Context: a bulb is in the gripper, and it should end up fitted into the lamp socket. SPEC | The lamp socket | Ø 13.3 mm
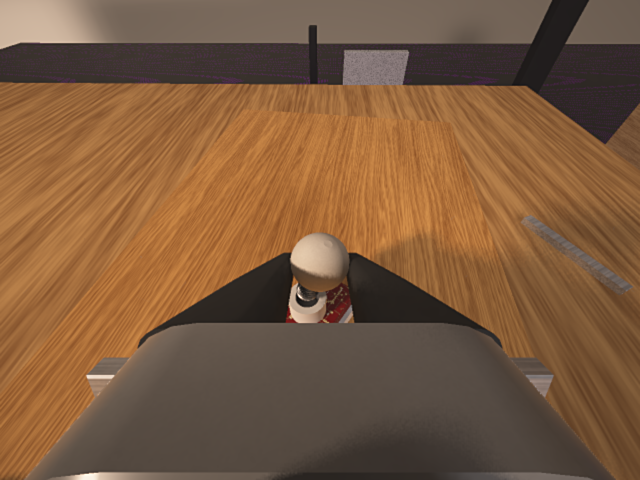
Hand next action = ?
Swing the bulb's back end 15 degrees to the left and 3 degrees away from the viewer, pivoting on its lower end. Then guide it straight in.
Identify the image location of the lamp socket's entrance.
(307, 296)
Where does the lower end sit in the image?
(306, 291)
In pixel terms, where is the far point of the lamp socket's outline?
(306, 286)
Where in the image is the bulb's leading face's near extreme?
(307, 301)
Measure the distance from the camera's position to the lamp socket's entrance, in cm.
15.2 cm
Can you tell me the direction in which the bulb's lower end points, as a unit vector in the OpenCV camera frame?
[-0.25, 0.63, 0.73]
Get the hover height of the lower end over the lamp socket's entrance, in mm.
6 mm
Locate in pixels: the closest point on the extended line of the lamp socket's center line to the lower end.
(306, 291)
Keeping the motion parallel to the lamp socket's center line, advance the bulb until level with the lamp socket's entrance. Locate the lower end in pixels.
(307, 296)
